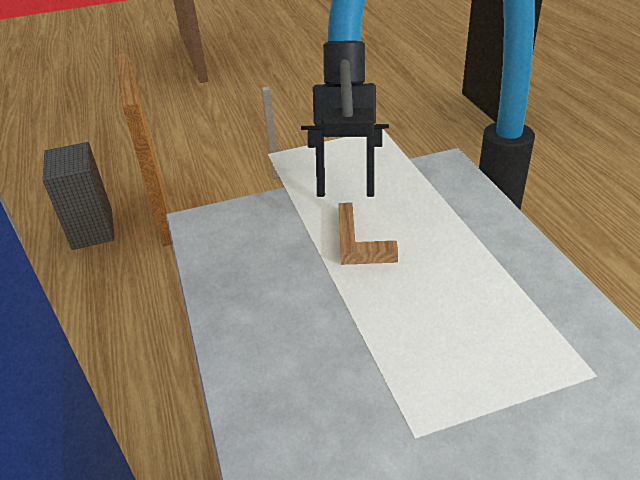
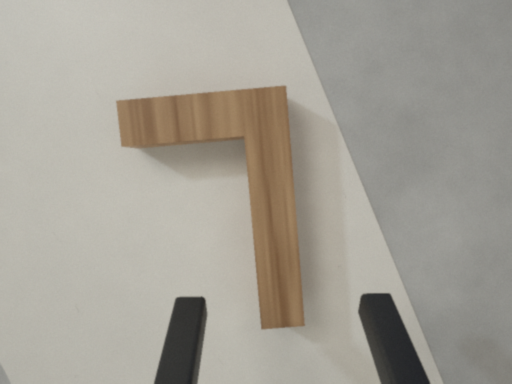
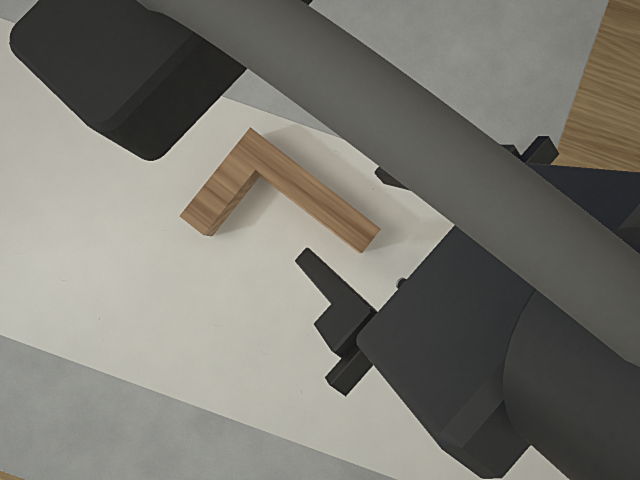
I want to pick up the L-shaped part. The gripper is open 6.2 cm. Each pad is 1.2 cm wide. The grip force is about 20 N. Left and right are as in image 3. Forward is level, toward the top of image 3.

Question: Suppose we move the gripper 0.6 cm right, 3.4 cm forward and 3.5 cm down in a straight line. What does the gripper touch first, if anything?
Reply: The L-shaped part
